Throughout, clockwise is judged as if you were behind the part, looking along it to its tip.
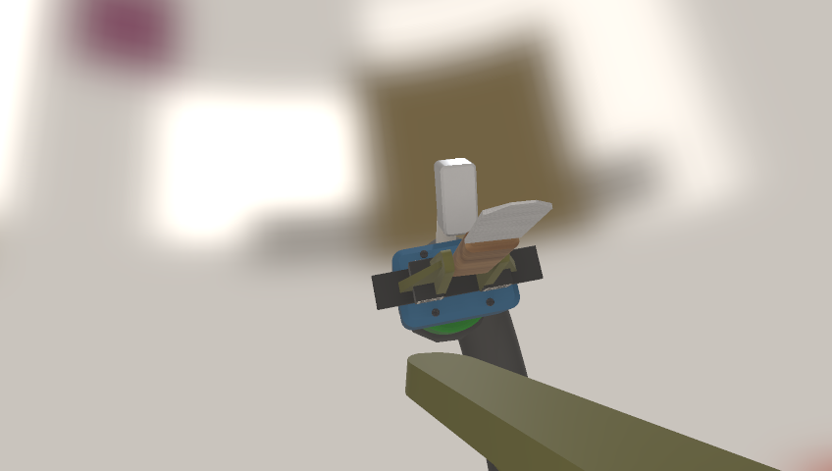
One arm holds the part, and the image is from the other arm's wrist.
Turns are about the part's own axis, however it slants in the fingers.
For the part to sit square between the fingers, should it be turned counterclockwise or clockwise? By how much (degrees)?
4° clockwise

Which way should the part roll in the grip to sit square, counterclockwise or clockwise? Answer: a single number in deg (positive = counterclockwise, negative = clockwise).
-4
